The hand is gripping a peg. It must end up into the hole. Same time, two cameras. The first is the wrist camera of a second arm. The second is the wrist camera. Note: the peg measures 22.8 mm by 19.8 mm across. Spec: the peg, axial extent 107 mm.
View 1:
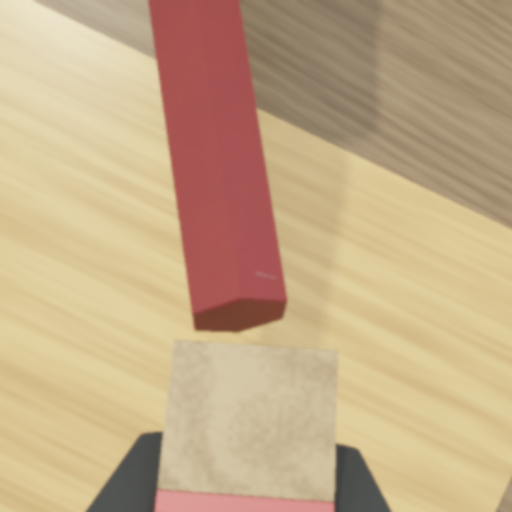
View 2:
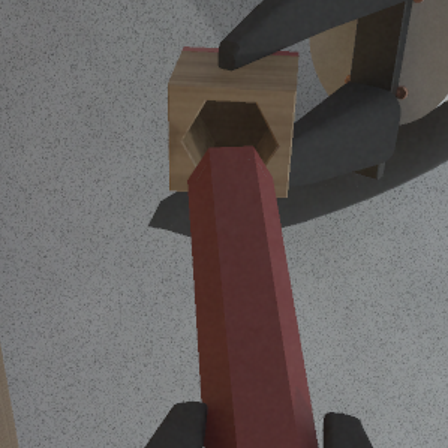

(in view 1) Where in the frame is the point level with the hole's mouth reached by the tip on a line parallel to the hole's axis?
(235, 375)

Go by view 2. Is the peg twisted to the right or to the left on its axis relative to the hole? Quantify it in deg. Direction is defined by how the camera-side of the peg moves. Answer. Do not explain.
0 degrees

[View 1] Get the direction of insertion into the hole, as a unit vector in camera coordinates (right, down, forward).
[-0.08, 0.94, -0.32]

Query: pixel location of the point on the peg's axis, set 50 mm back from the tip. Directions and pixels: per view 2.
(245, 314)

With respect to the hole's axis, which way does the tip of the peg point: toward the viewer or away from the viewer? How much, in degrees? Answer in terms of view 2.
Toward, 11 degrees

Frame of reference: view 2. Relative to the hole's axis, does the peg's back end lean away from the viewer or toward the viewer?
Away

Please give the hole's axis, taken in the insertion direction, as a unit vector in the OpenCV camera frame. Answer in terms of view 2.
[0.11, -0.64, 0.76]

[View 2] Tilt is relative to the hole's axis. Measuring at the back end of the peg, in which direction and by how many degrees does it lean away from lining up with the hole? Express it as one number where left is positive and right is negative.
-11°

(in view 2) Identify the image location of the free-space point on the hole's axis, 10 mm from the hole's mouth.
(226, 158)

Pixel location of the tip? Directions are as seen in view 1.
(239, 317)

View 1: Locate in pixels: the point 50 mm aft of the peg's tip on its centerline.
(207, 103)

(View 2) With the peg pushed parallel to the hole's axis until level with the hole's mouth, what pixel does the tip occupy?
(234, 157)

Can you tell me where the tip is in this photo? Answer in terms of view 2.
(230, 177)

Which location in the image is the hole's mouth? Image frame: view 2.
(229, 143)

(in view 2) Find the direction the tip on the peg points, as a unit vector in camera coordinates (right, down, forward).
[-0.05, -0.79, 0.60]

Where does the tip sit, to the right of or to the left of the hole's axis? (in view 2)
Right

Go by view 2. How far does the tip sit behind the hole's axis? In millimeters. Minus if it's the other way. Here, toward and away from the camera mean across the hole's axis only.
+3.5

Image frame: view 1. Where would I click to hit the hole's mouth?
(253, 379)

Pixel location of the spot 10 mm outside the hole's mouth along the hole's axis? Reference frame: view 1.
(256, 335)

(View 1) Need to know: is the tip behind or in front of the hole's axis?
In front

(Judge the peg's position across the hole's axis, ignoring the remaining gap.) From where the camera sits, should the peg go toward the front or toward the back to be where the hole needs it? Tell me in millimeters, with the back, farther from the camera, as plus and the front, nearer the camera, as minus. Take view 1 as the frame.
+1.3 mm

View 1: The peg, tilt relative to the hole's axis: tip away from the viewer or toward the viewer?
Away

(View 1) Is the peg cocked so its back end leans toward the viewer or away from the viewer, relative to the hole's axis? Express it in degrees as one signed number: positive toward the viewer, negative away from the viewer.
+9

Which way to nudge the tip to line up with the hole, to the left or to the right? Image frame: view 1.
Right
